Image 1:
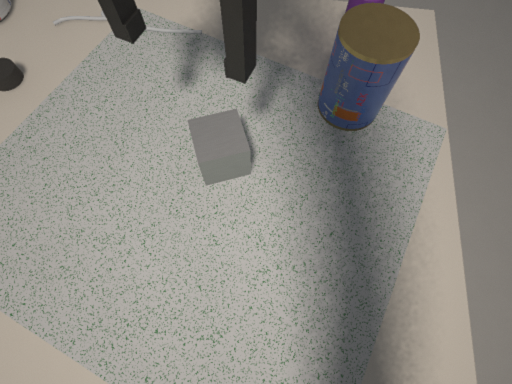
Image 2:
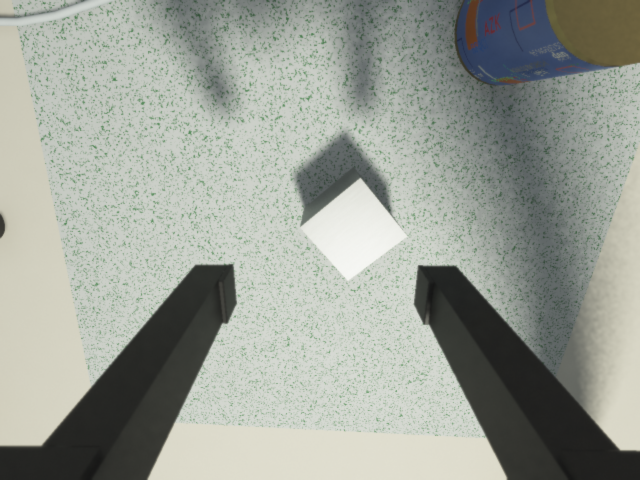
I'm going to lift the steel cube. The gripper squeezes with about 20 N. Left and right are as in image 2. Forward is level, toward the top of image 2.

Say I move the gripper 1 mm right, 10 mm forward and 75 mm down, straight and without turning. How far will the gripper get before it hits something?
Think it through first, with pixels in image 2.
Path of the gripper's tip: (325, 284) to (326, 215)
Height above the table: 142 mm to 68 mm
Nothing is in the way.
Answer: All the way

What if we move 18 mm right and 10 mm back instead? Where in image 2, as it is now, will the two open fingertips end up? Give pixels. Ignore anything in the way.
(277, 303) and (453, 304)

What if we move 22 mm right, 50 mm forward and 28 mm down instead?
(288, 158) and (458, 159)
